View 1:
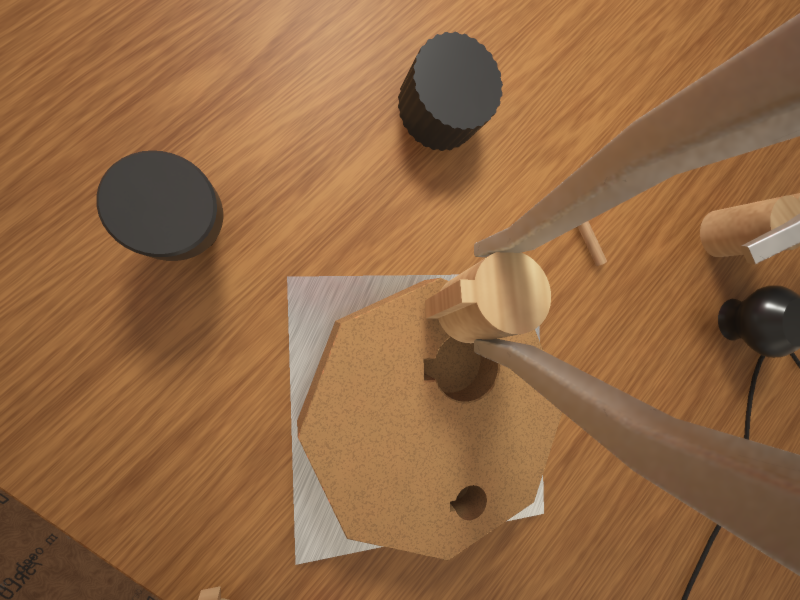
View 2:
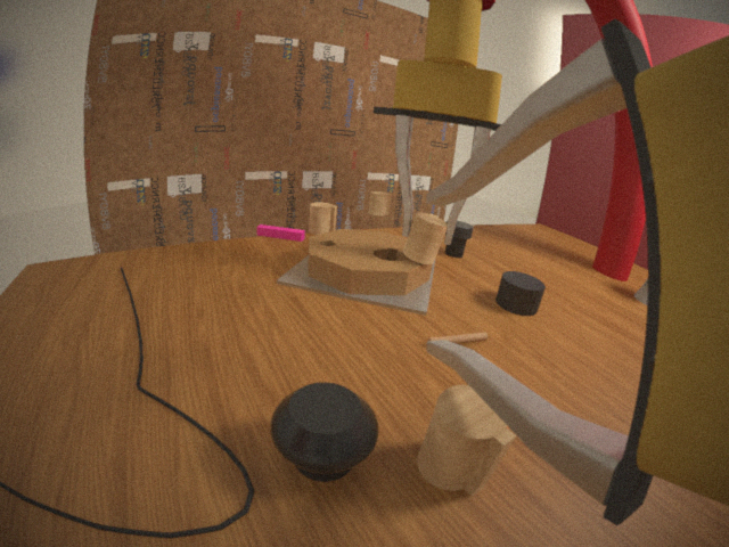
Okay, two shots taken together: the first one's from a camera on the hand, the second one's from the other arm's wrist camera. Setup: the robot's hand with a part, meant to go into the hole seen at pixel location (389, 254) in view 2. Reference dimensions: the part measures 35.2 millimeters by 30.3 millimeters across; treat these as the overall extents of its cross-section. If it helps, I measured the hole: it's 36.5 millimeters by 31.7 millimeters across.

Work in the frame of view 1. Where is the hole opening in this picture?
[467, 366]
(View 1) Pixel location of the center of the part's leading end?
[468, 309]
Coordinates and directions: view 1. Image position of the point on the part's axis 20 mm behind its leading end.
[489, 300]
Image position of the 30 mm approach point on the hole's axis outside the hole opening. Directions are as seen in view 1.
[502, 380]
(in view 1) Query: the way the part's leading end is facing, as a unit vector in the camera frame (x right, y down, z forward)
[-0.26, 0.19, 0.95]
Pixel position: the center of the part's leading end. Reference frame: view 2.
[418, 256]
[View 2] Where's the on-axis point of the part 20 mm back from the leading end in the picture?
[425, 236]
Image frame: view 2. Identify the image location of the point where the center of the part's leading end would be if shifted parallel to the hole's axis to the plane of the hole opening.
[417, 259]
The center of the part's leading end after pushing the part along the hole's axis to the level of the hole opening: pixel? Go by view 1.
[465, 308]
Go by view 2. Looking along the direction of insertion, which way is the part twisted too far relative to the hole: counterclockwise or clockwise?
clockwise
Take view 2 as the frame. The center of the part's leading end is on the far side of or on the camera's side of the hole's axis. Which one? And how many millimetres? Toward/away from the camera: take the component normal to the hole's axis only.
2 mm to the camera's side
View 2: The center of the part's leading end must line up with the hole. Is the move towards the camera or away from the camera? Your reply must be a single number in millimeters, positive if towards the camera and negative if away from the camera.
-2
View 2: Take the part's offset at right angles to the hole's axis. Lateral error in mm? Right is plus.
26 mm
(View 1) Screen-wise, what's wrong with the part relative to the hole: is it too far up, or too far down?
It's too far up on the screen.
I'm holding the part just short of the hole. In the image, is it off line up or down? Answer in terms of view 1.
up
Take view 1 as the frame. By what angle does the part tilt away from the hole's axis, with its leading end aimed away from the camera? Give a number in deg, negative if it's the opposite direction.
+3
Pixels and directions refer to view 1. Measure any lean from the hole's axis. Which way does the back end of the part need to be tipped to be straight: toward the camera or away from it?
The back end needs to be tipped away from the camera.
